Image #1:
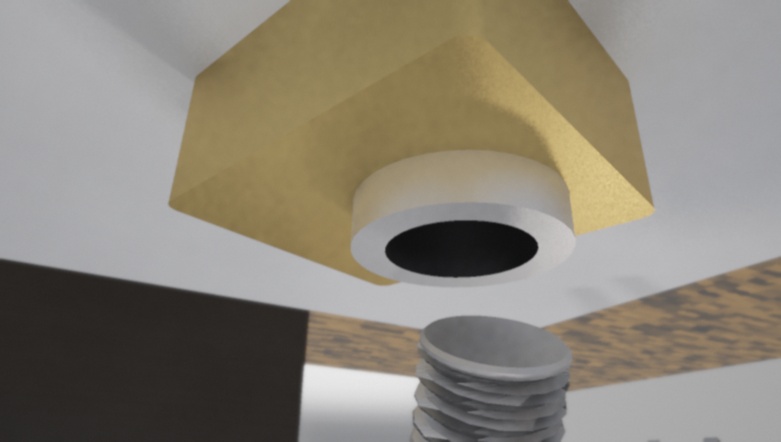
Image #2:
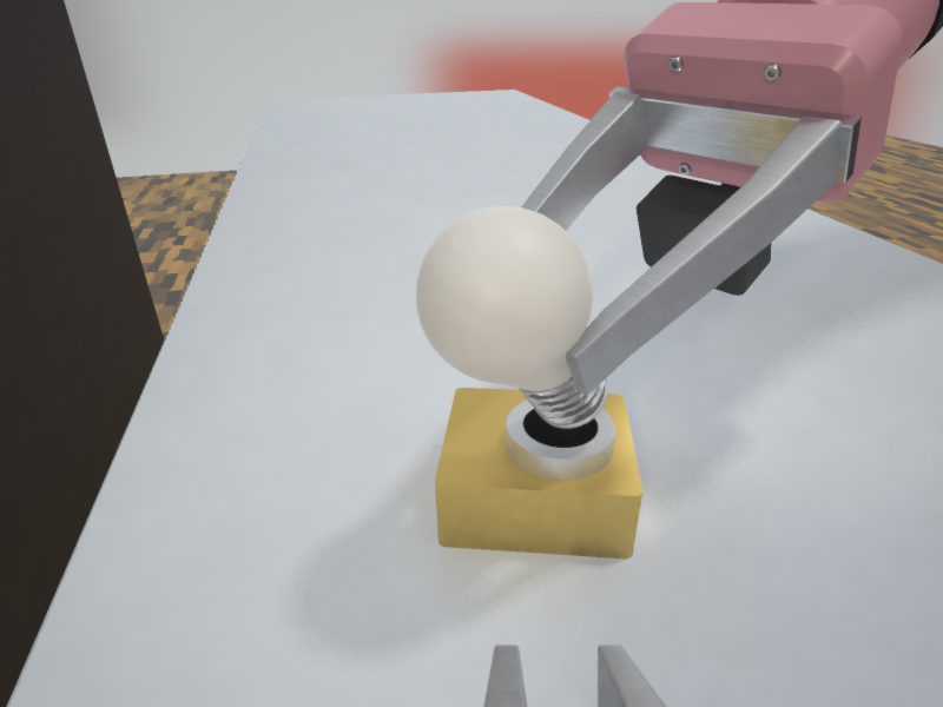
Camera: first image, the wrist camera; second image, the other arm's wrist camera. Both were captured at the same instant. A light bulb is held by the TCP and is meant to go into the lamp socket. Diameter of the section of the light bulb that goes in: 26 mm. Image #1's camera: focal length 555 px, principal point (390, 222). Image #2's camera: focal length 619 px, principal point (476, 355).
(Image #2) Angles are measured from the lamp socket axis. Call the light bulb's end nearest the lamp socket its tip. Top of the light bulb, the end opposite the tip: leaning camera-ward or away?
Camera-ward

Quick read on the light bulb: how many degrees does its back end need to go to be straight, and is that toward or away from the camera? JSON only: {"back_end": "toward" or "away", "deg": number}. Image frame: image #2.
{"back_end": "away", "deg": 26.5}

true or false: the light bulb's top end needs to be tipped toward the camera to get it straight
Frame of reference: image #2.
false

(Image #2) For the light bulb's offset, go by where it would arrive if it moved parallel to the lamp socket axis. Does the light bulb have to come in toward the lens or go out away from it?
out

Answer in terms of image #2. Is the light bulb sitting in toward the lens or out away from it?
in

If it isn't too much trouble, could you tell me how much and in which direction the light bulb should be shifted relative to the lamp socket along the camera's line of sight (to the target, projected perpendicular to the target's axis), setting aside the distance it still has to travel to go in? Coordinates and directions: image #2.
4.0 mm away from the camera

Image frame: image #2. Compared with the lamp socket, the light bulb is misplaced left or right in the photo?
Right

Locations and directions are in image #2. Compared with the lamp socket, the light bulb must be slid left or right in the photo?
Left

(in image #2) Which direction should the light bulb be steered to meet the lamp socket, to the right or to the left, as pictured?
It should be steered to the left.

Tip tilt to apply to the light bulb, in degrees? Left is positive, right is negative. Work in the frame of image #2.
+22.3°
